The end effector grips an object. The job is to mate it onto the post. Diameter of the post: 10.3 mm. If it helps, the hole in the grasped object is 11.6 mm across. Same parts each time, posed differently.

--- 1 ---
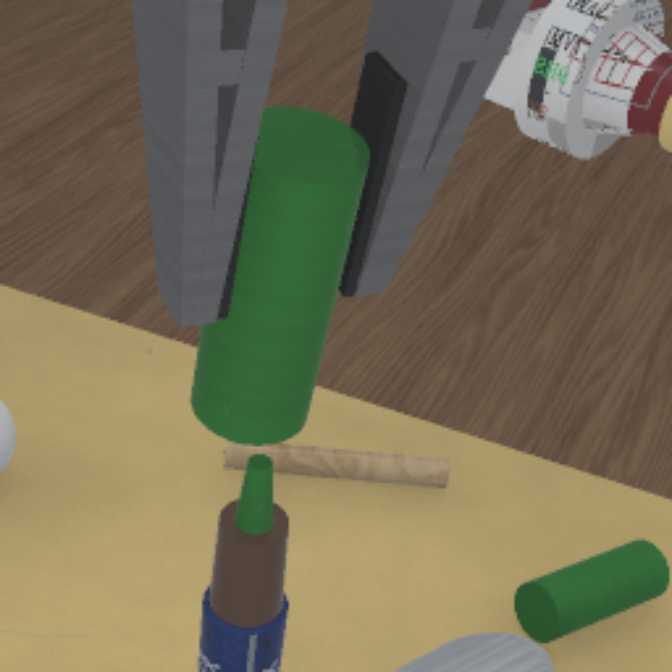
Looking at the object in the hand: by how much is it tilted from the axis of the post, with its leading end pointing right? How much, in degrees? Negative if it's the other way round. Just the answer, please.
-5

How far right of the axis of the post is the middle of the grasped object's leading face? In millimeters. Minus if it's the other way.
-2

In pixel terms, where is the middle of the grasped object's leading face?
(249, 407)

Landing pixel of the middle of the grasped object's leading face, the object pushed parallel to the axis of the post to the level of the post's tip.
(243, 466)

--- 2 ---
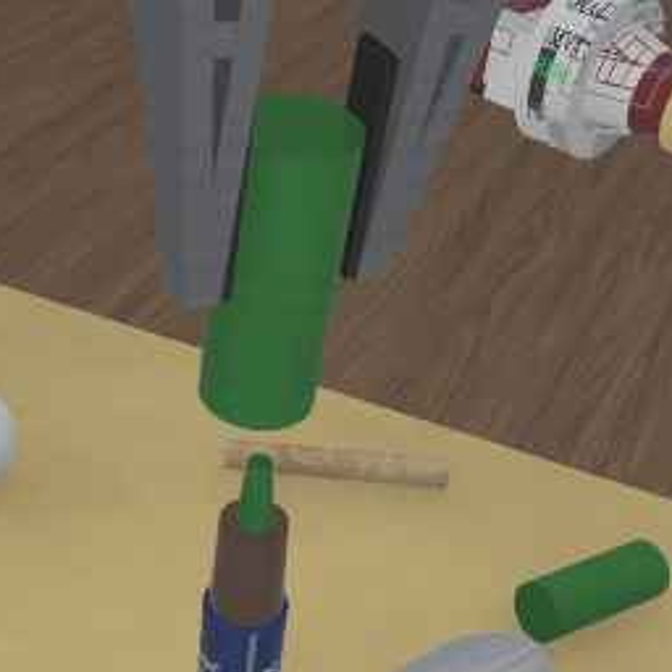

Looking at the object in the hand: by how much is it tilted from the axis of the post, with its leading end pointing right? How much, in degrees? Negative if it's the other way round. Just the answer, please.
-3

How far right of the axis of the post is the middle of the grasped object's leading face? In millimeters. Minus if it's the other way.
-1

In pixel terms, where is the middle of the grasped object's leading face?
(256, 395)

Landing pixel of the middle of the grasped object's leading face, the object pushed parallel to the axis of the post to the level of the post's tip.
(250, 453)

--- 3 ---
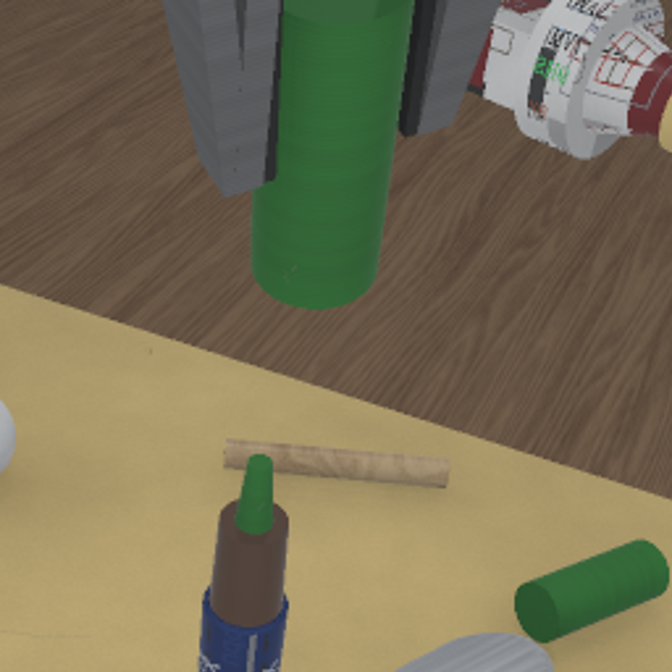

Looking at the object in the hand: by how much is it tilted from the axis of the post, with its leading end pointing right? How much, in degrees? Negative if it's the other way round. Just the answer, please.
2

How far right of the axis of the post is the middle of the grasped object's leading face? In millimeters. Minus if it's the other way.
4

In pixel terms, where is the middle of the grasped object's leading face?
(314, 264)

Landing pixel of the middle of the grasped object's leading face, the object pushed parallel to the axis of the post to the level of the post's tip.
(290, 456)

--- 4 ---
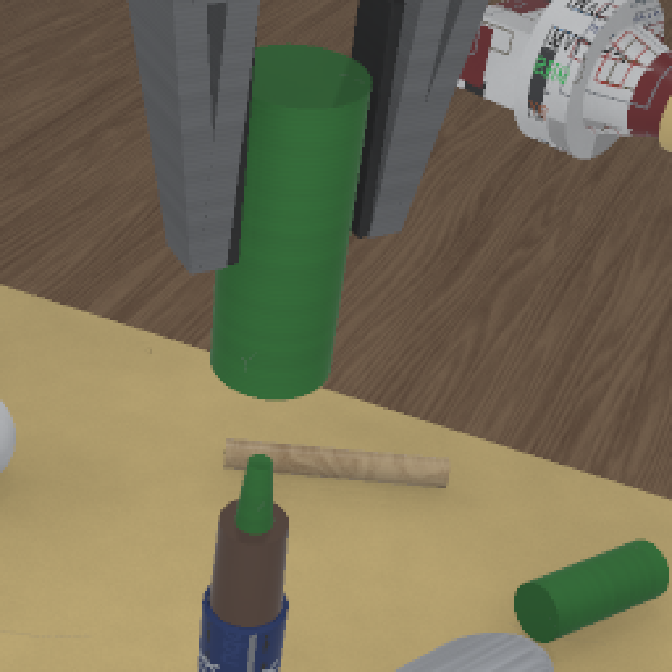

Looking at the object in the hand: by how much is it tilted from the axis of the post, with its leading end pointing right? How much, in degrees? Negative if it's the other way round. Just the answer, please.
0

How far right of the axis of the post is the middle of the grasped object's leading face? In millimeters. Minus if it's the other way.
0

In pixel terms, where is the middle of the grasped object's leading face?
(270, 364)

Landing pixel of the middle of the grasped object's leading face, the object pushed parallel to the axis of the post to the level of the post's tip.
(260, 461)

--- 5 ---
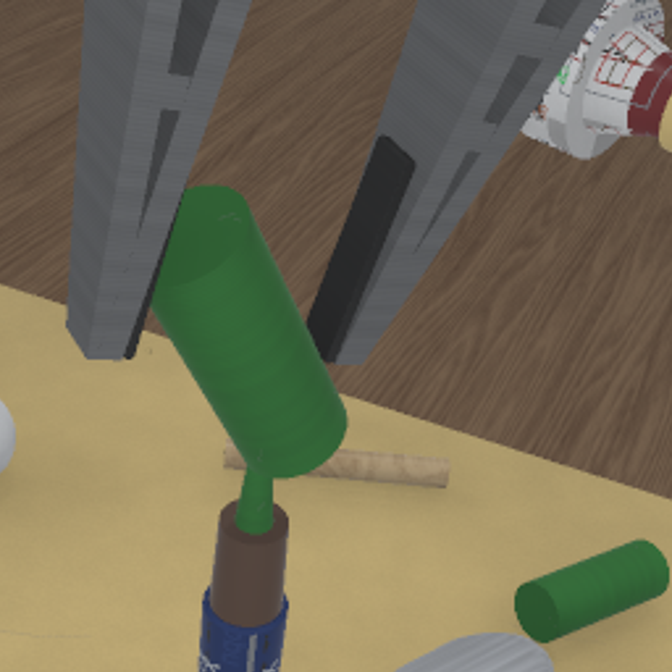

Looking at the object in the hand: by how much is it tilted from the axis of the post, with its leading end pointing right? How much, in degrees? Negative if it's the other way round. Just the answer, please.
24

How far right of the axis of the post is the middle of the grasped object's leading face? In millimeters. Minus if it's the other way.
4

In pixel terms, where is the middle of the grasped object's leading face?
(294, 433)

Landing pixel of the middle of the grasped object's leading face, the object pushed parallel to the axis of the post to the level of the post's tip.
(291, 453)

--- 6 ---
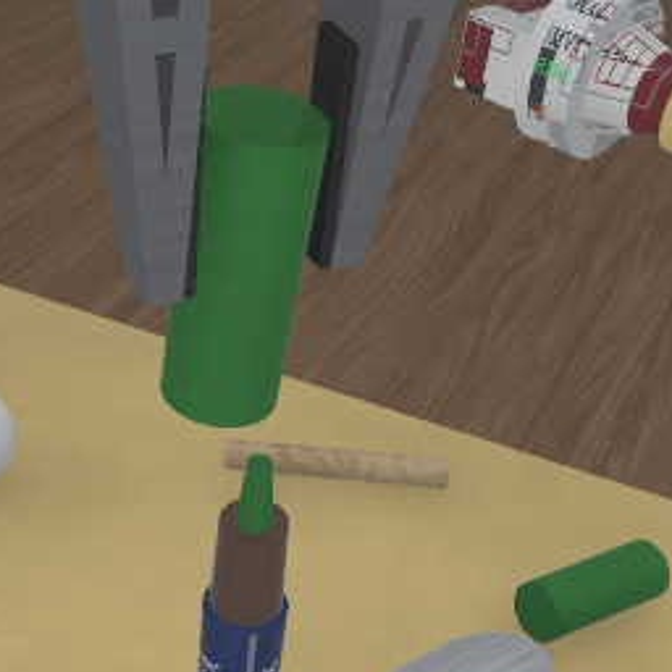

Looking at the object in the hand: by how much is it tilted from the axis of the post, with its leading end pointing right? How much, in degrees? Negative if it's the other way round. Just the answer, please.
-4

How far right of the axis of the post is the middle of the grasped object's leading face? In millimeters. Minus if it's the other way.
-6

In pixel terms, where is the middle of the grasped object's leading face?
(218, 393)

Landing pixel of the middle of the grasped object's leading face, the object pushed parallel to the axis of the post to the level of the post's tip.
(214, 456)

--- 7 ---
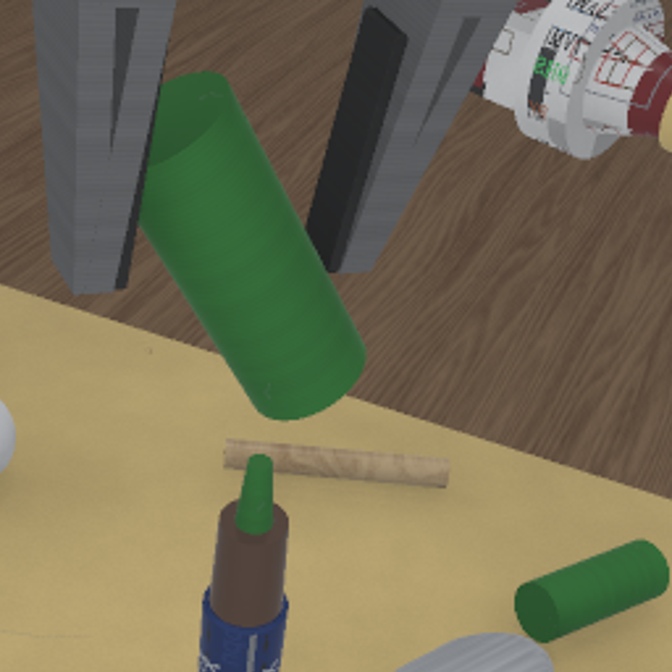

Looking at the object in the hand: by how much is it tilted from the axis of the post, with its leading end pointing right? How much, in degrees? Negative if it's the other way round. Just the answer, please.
29

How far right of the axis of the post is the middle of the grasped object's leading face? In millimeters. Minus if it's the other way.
5

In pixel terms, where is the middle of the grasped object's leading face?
(308, 375)

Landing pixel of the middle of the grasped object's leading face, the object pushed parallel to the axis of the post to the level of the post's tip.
(293, 493)

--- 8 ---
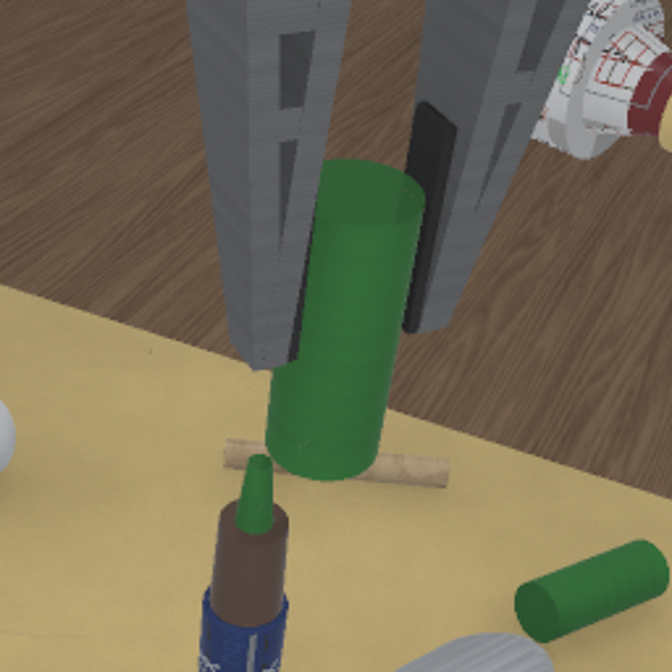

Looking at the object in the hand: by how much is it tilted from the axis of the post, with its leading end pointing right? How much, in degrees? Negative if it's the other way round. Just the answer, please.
0

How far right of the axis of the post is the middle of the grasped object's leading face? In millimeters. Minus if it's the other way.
7

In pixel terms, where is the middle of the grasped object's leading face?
(321, 445)

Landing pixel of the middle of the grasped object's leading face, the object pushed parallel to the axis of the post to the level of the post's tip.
(318, 462)
